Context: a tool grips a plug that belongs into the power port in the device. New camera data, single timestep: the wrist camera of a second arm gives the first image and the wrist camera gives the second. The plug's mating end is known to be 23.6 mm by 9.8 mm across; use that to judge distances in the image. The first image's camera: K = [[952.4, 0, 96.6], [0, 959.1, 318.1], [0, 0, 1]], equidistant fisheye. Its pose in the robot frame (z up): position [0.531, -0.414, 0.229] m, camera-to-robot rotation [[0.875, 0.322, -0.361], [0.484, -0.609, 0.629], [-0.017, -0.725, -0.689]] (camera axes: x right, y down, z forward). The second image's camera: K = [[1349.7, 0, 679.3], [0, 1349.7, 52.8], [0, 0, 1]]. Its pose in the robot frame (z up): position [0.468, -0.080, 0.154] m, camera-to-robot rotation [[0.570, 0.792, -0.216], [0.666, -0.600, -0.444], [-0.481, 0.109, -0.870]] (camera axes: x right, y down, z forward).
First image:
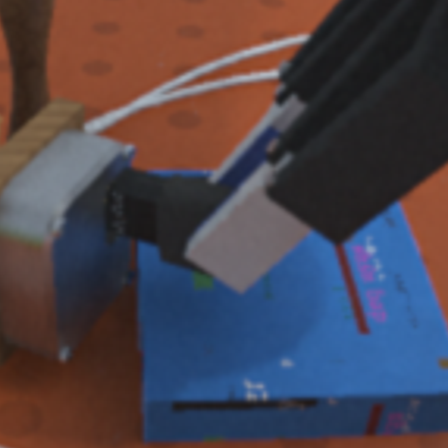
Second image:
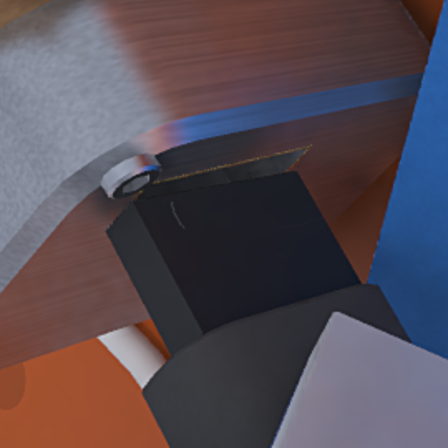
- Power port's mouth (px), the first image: [112, 213]
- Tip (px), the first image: [119, 204]
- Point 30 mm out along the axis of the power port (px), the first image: [197, 240]
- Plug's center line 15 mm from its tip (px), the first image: [161, 216]
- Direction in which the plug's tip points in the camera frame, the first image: [-0.87, -0.29, 0.39]
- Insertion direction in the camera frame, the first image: [-0.88, -0.32, 0.36]
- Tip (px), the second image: [196, 207]
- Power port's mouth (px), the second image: [210, 189]
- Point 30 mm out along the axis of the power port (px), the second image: [341, 404]
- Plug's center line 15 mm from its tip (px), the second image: [257, 316]
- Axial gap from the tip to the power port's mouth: 2.0 mm
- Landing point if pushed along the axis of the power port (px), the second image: [188, 192]
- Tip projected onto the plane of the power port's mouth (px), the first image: [113, 202]
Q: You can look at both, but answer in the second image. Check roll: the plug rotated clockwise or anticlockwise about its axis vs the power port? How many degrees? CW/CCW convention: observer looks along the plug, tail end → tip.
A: Clockwise, 1°
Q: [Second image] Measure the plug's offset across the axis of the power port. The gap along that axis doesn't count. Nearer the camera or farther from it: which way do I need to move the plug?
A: Farther from it.
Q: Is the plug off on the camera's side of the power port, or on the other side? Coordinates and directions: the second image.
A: the camera's side
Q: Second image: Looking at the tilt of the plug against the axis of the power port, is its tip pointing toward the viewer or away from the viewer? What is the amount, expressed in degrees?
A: Away, 2°
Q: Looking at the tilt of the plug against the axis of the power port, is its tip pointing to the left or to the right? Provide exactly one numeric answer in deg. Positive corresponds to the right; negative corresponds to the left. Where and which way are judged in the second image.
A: 2
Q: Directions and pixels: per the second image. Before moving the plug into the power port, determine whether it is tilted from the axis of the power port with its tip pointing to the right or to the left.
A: Right
